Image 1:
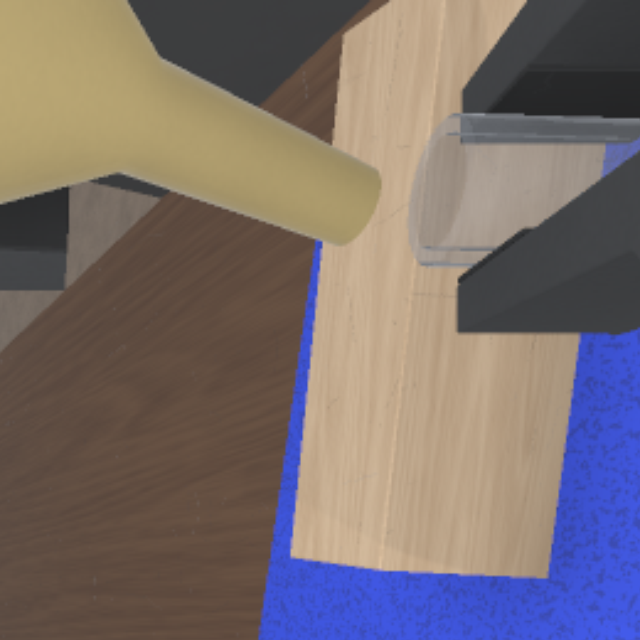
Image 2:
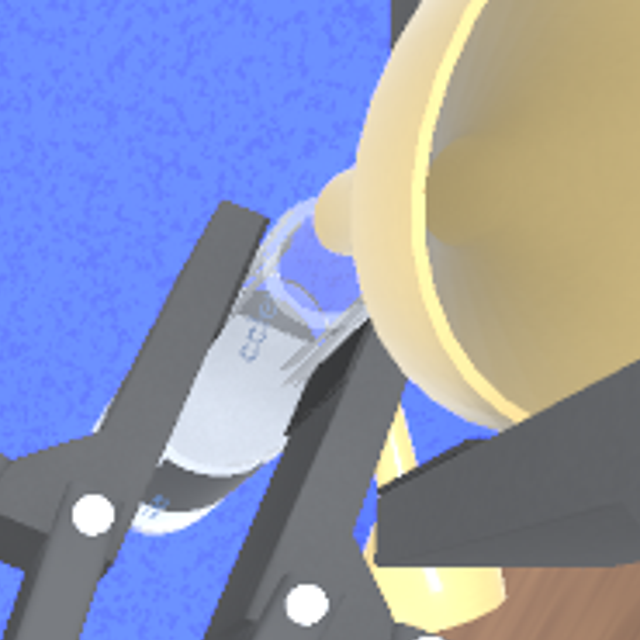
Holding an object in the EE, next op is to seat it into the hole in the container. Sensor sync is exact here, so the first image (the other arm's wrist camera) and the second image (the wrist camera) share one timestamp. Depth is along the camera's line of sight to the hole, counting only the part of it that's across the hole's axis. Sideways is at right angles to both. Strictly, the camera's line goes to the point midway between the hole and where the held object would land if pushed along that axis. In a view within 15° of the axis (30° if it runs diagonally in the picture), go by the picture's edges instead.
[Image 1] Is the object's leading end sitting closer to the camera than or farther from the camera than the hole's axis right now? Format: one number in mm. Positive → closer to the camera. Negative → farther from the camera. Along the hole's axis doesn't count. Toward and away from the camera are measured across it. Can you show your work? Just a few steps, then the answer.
Image 1: tip at [352, 206], hole at [439, 192]
Image 2: tip at [353, 211], hole at [330, 262]
Let g be the gap along the axis, d the offset away from image 1's camera, and s the offset downward in image 1
s ≈ 1.6 mm
In image 1 it looks 8.4 mm out along the axis: 0.91 g + 0.41 d = 8.4
In image 2 it looks 4.8 mm out along the axis: 0.49 g + 0.87 d + 0.1 s = 4.8
Solving: g = 9.1 mm, d = 0.2 mm
Final answer: -0.2
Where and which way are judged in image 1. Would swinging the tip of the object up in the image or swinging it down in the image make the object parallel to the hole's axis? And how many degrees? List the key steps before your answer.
Tip at [352, 206]
30 mm back along its center line: [108, 103]
If it were straight, that would be at [78, 199]
The difference has a component of 93.2 px up in the image
At about 11.06 px/mm, that's 93.2 / 11.06 = 8.4 mm
Its tail end leans asin(8.4 / 30) = 16° that way, so its tip points down in the image
Final answer: up, 16°
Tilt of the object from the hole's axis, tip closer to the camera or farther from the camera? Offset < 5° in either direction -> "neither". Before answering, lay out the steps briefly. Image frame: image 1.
If it were straight, the object would be seen about 71° from end-on
It's seen about 57° from end-on
Its tail end leans 71 - 57 = 14° closer to the camera, so its tip points farther from the camera
Final answer: farther
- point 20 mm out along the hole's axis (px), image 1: [257, 187]
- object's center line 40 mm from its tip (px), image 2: [556, 174]
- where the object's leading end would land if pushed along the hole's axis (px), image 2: [321, 250]
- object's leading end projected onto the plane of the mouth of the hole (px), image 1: [435, 208]
